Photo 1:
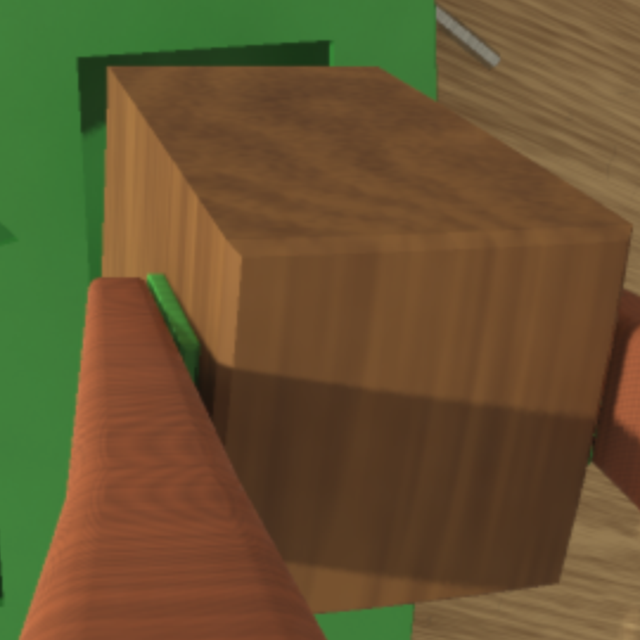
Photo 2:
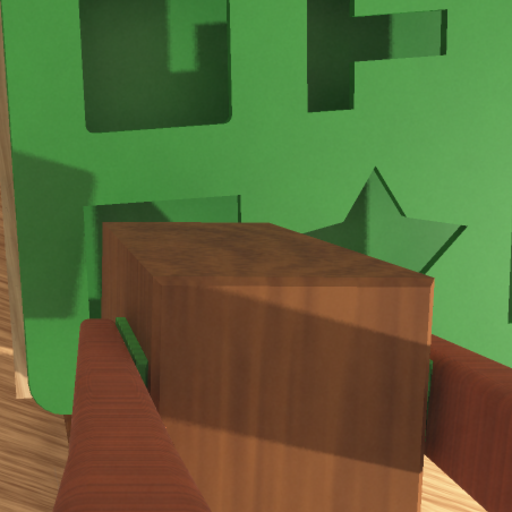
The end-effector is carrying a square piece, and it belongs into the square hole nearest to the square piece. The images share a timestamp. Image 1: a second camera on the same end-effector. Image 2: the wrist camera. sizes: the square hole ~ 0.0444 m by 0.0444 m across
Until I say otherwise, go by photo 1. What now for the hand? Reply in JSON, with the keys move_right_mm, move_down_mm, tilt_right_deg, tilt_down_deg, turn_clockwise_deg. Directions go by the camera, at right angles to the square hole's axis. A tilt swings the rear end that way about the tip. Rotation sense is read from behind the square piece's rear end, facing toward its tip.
{"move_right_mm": 0.2, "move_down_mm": 1.5, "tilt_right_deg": -2, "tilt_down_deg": -4, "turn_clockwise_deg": -4}
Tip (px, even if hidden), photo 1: (237, 197)
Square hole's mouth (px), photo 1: (212, 176)
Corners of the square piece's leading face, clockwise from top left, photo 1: (115, 72), (367, 72), (345, 310), (106, 319)
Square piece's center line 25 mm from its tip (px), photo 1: (280, 253)
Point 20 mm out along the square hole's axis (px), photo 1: (237, 205)
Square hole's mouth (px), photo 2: (164, 276)
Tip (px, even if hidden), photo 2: (182, 302)
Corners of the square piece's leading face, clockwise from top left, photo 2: (106, 226), (262, 226), (256, 377), (104, 375)
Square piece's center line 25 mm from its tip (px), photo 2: (205, 326)
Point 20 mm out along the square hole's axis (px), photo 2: (181, 296)
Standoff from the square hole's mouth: 21 mm
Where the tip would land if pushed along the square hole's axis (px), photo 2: (165, 281)
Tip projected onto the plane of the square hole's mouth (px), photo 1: (211, 168)
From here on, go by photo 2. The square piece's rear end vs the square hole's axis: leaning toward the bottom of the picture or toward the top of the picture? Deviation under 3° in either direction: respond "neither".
Up
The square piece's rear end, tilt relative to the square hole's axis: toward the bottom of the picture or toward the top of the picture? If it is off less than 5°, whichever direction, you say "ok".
ok
